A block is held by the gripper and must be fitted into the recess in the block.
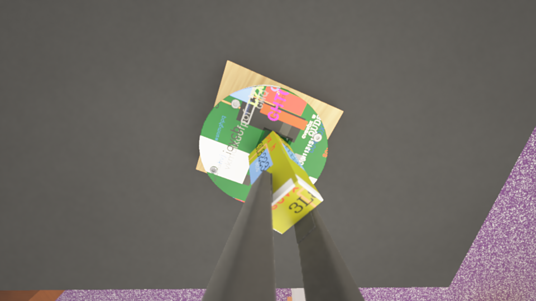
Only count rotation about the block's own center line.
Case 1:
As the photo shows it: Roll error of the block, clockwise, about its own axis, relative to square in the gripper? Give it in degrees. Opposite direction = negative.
9
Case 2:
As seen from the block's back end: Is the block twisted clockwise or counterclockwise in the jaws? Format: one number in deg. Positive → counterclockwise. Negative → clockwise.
-9
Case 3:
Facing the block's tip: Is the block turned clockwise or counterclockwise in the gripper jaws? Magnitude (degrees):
counterclockwise, 9 deg
